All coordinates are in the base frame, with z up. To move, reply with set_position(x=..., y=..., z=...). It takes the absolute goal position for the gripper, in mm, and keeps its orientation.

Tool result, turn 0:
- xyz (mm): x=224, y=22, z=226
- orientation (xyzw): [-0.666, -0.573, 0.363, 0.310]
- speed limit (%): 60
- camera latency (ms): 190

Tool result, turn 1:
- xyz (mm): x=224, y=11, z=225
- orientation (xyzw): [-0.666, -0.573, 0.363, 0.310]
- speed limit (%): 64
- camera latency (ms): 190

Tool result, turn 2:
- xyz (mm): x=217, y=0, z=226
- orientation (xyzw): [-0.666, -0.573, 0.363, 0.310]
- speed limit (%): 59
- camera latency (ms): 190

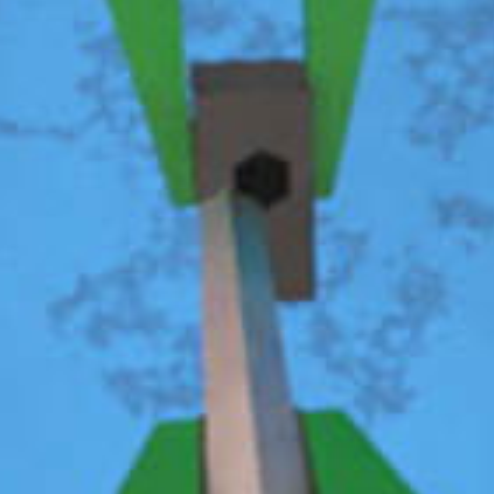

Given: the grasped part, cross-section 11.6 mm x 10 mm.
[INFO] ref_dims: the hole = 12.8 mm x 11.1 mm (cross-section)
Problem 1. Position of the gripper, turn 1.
x=224, y=11, z=225
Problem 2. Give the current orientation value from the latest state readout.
[-0.666, -0.573, 0.363, 0.310]
